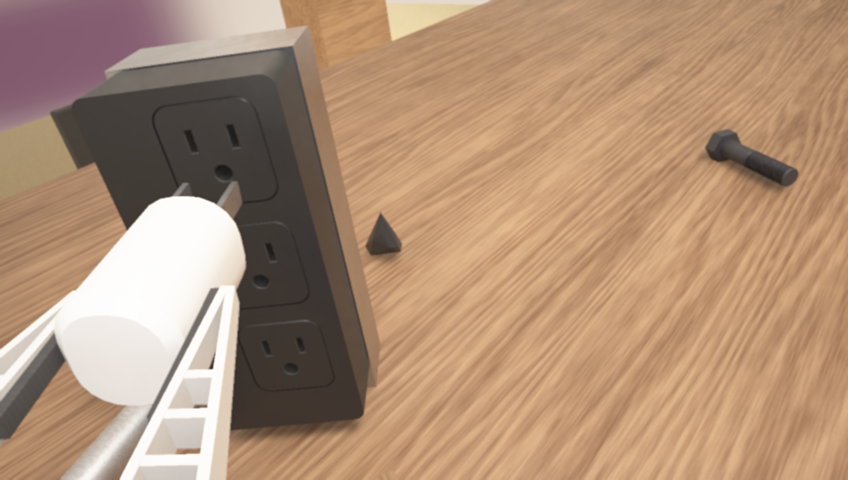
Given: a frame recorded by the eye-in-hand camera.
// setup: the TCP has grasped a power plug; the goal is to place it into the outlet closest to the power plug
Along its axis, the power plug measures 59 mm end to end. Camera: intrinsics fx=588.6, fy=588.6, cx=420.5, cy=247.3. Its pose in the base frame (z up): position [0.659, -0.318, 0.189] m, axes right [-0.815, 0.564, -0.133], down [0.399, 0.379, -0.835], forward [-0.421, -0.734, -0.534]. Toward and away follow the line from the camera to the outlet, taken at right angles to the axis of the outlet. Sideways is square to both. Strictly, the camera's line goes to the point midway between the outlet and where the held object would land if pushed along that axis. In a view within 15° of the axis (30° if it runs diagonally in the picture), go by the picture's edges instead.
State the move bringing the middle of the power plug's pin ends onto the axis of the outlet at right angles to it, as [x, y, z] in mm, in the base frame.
[4.7, -3.3, 5.8]
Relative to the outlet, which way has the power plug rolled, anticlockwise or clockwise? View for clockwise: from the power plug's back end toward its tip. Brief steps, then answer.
Across its tip, its midline runs from [191, 210] to [244, 209]
Matched to the outlet, that would run from [192, 212] to [243, 206]
So it's rolled about 5° clockwise
=> clockwise
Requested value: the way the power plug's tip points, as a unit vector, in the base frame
[-0.57, -0.82, -0.02]
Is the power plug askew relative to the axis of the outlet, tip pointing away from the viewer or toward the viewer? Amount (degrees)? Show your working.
If it were straight, the power plug would be seen about 34° from end-on
It's seen about 34° from end-on
Its back end leans 34 - 34 = 0°
=> 0°
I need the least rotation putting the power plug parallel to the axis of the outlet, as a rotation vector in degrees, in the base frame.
[-1, 1, 0]
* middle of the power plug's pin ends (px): [217, 209]
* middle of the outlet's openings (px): [217, 155]
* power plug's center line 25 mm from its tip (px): [184, 261]
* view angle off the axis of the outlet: 30°
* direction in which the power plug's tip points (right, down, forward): [0.01, -0.53, 0.85]
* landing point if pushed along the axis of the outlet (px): [241, 170]
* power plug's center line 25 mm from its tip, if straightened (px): [185, 262]
